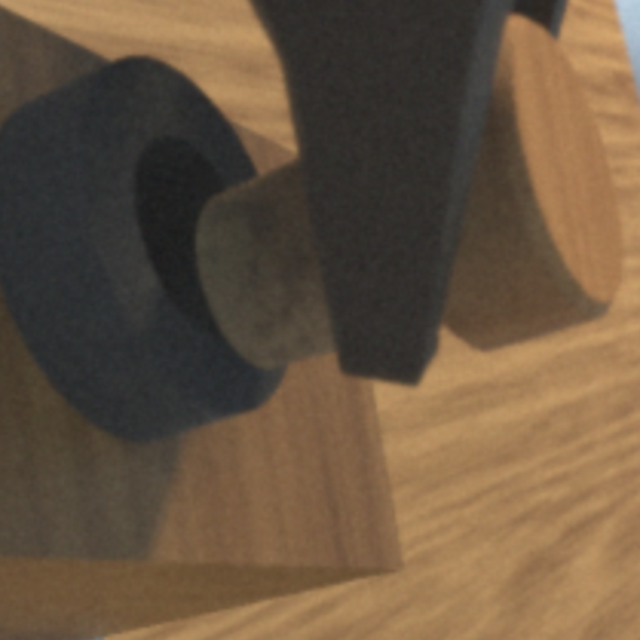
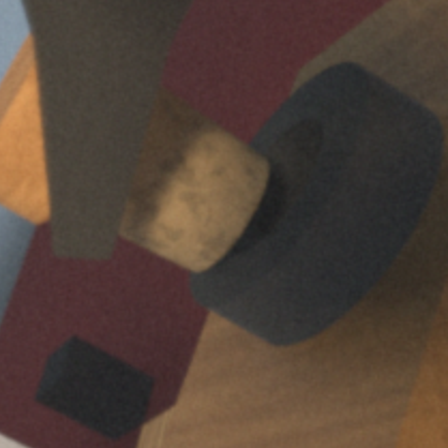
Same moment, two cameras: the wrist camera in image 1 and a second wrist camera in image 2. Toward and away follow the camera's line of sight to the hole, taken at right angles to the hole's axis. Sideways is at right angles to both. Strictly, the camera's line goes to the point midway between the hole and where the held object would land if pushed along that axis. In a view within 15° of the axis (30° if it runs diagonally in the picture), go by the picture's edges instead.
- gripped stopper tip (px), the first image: [247, 282]
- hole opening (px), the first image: [197, 236]
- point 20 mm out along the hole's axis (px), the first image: [416, 150]
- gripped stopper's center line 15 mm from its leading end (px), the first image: [409, 223]
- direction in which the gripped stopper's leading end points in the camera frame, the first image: [-0.83, 0.18, 0.52]
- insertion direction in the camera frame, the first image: [-0.83, 0.18, 0.52]
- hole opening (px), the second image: [270, 186]
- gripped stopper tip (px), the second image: [226, 214]
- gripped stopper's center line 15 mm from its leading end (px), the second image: [113, 148]
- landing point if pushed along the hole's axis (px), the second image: [241, 223]
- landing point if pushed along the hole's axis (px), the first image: [226, 290]

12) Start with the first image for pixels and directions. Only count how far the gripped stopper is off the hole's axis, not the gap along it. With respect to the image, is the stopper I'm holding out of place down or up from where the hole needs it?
down

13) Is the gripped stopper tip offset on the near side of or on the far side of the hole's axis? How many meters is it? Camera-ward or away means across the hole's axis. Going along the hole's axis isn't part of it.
0.002 m to the far side
